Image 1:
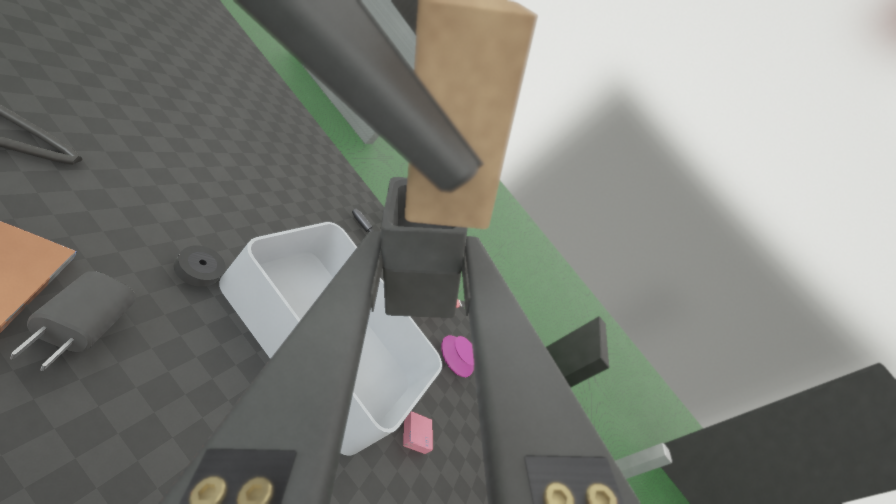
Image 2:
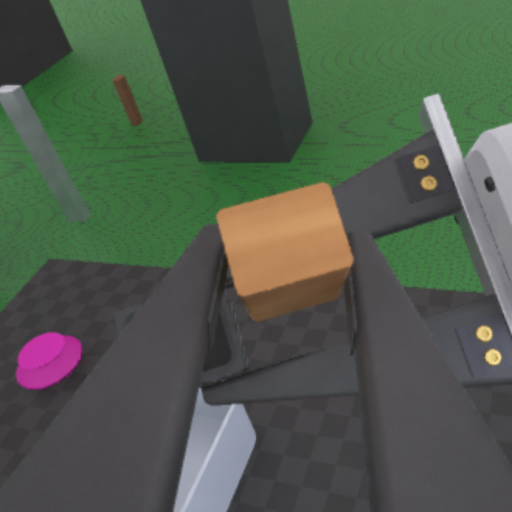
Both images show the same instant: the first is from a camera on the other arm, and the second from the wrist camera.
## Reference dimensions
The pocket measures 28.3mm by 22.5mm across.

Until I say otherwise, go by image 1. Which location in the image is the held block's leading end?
[447, 197]
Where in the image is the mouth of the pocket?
[425, 202]
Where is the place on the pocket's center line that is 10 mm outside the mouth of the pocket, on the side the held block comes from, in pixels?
[426, 178]
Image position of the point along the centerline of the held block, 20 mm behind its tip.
[458, 118]
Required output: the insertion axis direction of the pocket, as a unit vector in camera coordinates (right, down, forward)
[-0.07, 0.75, 0.65]
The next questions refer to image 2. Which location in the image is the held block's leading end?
[287, 277]
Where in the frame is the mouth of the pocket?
[179, 340]
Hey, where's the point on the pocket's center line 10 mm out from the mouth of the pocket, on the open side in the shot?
[174, 338]
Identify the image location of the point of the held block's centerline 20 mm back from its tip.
[286, 261]
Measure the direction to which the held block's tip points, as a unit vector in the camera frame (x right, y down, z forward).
[-0.03, 0.24, 0.97]
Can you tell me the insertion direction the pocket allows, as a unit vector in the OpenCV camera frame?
[-0.08, 0.21, 0.97]
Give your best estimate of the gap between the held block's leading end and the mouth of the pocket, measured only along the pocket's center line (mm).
25.2
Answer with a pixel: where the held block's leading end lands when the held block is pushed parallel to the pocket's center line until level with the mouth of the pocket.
[284, 290]
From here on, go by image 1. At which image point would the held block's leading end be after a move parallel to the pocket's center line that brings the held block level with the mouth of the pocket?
[440, 269]
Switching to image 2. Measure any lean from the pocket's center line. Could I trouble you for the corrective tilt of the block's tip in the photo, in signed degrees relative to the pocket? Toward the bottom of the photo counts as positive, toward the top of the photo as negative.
-2°
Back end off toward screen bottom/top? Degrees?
Toward screen top, 2°
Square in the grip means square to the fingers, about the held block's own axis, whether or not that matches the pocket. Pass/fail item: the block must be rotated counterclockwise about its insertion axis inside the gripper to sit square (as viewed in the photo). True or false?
False
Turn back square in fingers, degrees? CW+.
+19°
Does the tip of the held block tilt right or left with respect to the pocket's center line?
Right
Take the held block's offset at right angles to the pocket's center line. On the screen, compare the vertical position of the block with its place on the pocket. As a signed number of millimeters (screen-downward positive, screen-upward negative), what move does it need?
+16.2 mm
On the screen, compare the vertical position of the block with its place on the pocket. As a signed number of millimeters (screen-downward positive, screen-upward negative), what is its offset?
-16.2 mm
